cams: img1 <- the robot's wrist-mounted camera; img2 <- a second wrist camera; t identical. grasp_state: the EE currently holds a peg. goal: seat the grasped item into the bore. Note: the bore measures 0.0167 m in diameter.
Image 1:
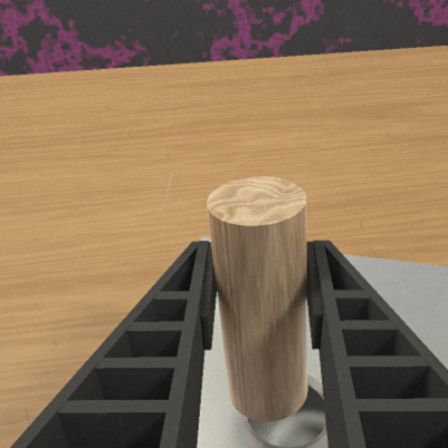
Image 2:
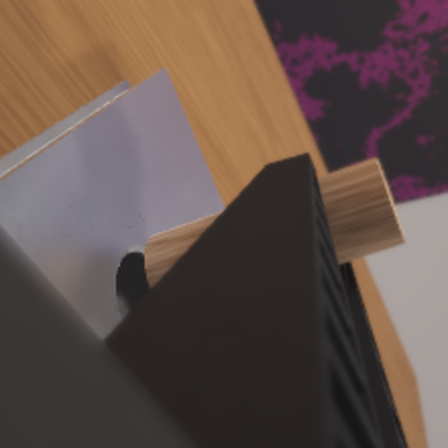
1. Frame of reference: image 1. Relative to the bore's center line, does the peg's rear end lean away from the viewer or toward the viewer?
away

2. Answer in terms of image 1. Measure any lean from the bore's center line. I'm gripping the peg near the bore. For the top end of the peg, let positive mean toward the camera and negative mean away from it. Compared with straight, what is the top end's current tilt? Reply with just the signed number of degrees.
-5
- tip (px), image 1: (268, 389)
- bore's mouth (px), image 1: (287, 407)
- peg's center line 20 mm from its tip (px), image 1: (263, 311)
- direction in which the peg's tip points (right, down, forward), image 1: [0.05, 0.84, 0.54]
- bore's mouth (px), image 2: (145, 293)
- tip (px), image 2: (167, 274)
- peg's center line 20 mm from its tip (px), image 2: (268, 240)
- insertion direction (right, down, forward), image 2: [-0.95, 0.24, 0.22]
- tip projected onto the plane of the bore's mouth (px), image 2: (135, 281)
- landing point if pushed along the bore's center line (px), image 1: (268, 409)

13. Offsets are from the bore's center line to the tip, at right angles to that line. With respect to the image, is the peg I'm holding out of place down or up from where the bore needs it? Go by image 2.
up

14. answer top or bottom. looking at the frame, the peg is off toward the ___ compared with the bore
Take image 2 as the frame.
top
